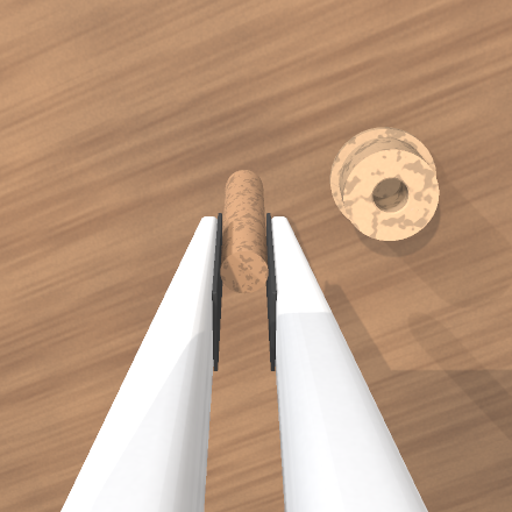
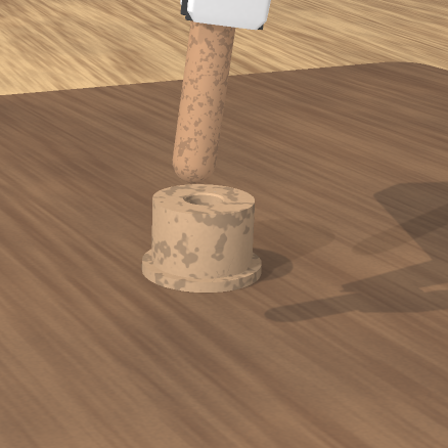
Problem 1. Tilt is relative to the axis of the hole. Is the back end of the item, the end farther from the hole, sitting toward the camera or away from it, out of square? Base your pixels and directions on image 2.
Away from it
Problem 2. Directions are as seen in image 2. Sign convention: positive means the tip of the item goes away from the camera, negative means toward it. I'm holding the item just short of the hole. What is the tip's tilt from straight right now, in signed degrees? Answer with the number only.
-3
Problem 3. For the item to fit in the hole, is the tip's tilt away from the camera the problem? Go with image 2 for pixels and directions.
No
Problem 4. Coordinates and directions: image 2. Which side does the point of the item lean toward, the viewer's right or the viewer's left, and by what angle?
The viewer's left, 6°
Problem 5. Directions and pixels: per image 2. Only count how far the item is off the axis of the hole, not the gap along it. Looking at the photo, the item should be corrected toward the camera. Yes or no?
No
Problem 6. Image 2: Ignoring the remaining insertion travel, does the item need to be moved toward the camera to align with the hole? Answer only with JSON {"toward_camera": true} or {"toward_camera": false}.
{"toward_camera": false}
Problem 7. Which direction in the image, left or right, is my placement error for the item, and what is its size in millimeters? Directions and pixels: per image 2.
Left, 2.4 mm
